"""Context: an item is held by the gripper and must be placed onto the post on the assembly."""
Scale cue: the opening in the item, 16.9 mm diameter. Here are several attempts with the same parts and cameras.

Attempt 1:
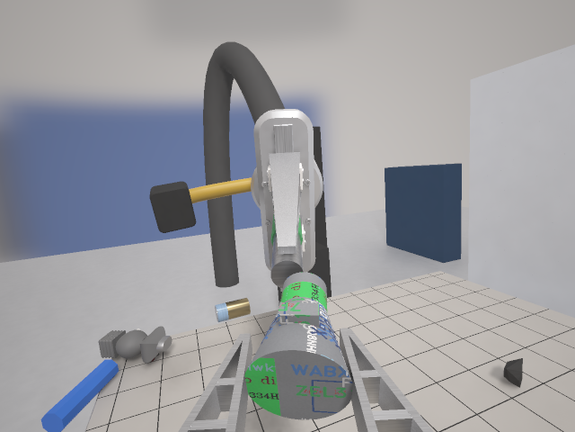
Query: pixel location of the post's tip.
[287, 274]

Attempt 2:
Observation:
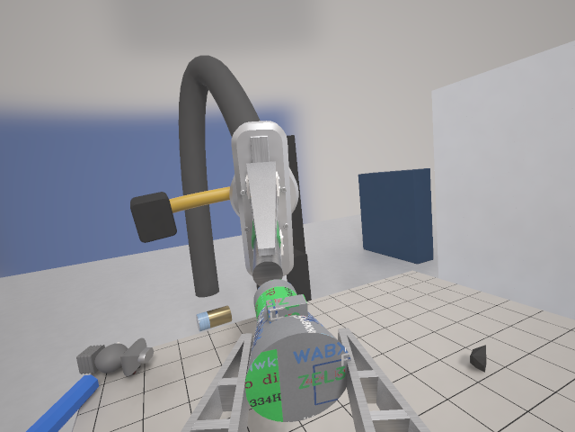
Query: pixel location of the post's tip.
[267, 274]

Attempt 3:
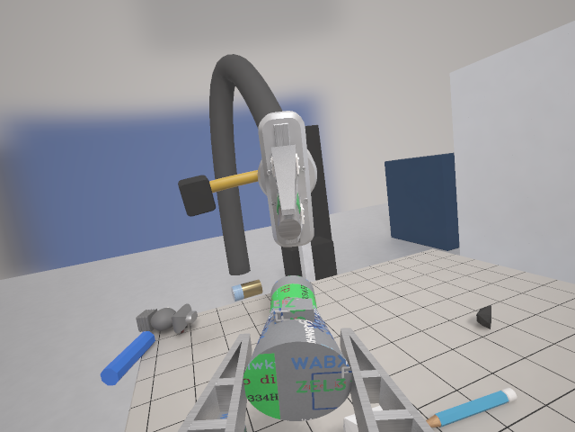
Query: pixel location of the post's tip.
[289, 229]

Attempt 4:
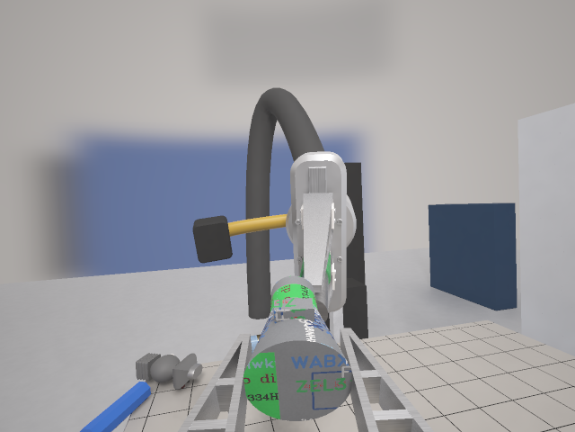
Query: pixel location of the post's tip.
[312, 313]

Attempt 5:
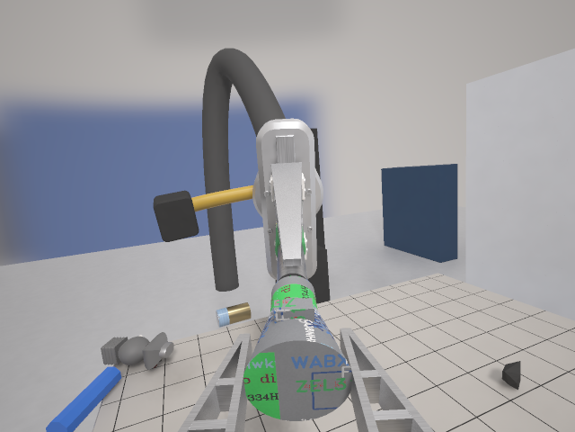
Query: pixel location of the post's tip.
[292, 286]

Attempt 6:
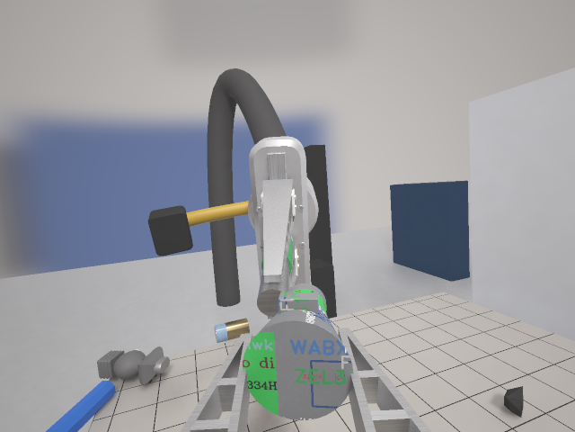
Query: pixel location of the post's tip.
[272, 303]

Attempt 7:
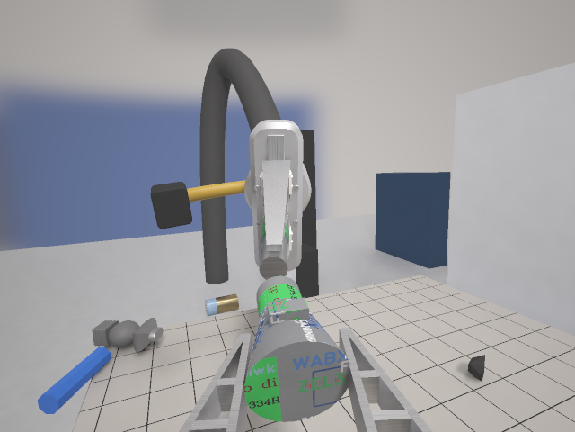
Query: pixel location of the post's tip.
[273, 269]

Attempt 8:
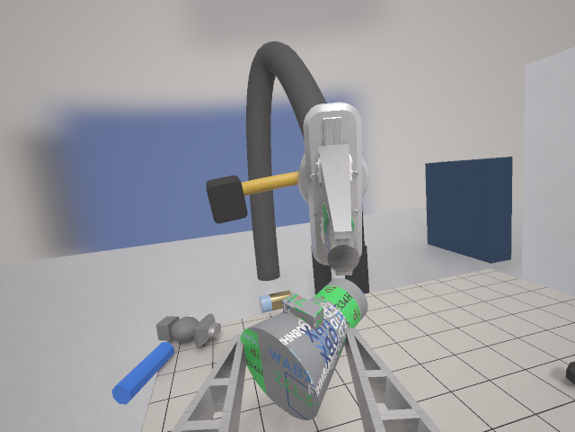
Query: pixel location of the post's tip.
[343, 258]
